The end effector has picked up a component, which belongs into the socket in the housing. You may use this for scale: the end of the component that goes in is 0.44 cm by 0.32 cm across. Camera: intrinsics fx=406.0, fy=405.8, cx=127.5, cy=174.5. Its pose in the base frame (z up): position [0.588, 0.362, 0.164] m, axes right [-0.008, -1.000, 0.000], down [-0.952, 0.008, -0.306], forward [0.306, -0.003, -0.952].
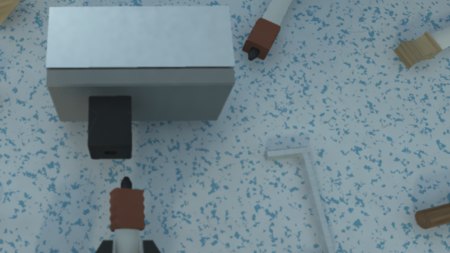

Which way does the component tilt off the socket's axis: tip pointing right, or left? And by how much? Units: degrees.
1 degree left

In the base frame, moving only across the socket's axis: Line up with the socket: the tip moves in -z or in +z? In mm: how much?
2 mm +z

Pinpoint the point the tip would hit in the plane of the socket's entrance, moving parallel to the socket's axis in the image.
[126, 154]

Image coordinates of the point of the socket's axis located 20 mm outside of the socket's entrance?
[110, 204]

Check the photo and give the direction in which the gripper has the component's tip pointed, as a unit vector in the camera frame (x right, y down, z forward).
[-0.02, -0.95, 0.32]

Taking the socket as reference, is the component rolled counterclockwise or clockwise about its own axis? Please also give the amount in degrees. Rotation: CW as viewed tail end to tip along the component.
Unclear from this view: somewhere between 26 degrees clockwise and 15 degrees counterclockwise. I'd look again from closer, or from another side.

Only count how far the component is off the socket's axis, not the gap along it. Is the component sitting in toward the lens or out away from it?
out

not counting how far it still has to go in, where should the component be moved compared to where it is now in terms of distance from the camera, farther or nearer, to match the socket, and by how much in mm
nearer, 2 mm

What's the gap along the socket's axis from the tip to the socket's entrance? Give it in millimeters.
9 mm

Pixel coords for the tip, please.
[126, 177]

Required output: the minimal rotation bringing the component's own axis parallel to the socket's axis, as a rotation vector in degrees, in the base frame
[0, -1, -1]

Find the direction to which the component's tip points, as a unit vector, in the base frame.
[1.00, 0.01, -0.01]

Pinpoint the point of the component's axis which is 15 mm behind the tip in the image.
[127, 216]

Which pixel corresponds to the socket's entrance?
[110, 152]

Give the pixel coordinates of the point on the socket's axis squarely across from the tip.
[110, 175]

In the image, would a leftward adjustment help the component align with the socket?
Yes

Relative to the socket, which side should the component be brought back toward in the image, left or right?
Left

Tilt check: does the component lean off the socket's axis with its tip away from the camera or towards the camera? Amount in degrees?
1 degree away

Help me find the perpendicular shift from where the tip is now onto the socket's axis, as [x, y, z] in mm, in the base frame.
[0.0, 5.8, 2.4]

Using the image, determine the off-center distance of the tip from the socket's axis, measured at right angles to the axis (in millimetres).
6
